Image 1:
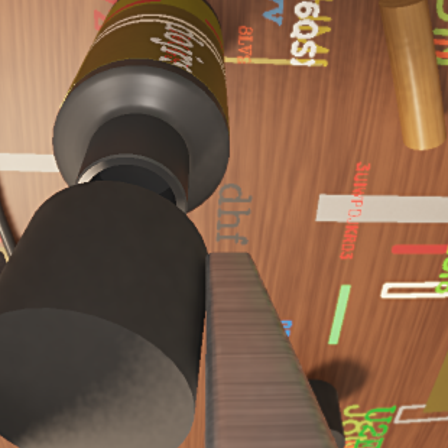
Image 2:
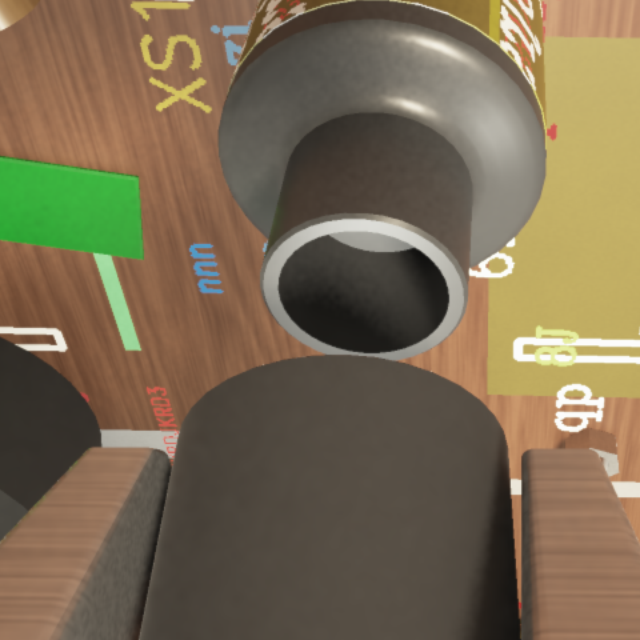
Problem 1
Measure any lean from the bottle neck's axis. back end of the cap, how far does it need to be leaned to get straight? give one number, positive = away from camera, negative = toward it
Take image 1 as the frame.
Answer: +2°
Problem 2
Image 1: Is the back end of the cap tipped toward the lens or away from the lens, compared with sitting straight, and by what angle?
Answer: Toward the lens, 2°
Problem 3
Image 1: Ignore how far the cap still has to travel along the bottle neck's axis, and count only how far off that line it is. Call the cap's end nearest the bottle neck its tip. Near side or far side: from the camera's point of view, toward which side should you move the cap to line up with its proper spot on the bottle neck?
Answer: Far side
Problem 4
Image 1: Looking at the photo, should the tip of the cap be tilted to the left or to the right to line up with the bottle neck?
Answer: To the left.
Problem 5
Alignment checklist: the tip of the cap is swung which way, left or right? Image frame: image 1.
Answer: right
